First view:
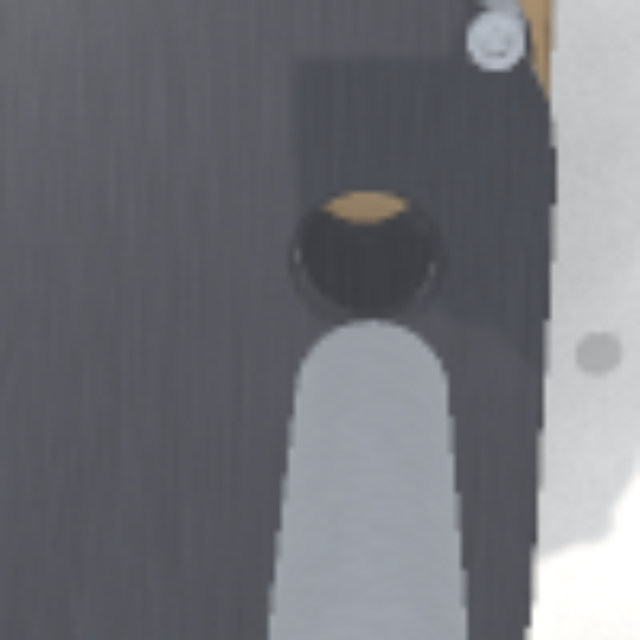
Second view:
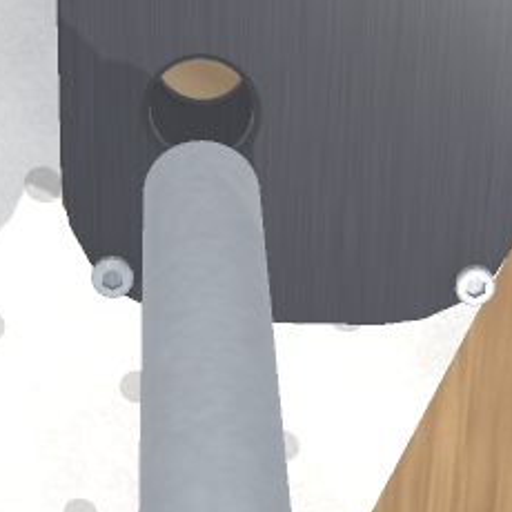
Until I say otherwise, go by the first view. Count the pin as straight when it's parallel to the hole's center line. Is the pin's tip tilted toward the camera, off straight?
No.
